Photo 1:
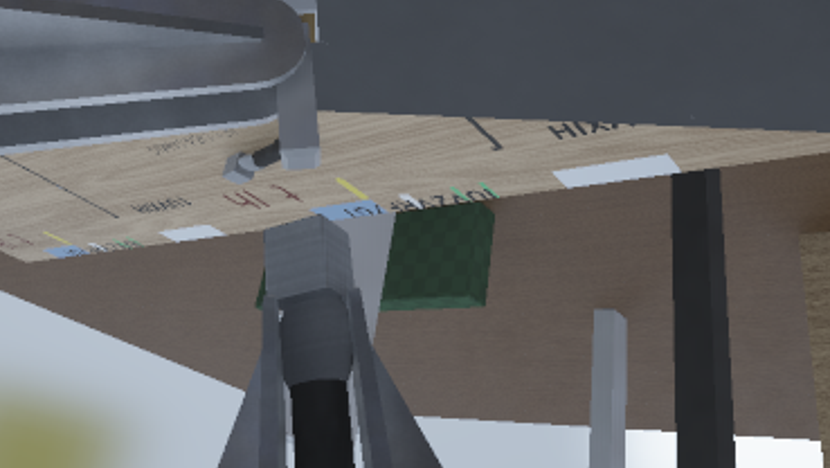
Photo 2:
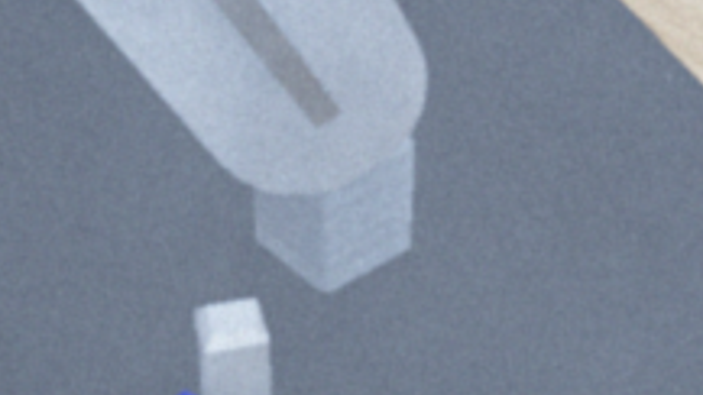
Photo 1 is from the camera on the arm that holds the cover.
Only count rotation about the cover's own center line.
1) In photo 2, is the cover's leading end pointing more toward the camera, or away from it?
Away

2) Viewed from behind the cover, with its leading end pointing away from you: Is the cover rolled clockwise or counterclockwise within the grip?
Counterclockwise

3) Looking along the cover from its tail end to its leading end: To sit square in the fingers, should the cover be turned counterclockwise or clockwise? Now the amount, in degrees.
Clockwise, 26 degrees
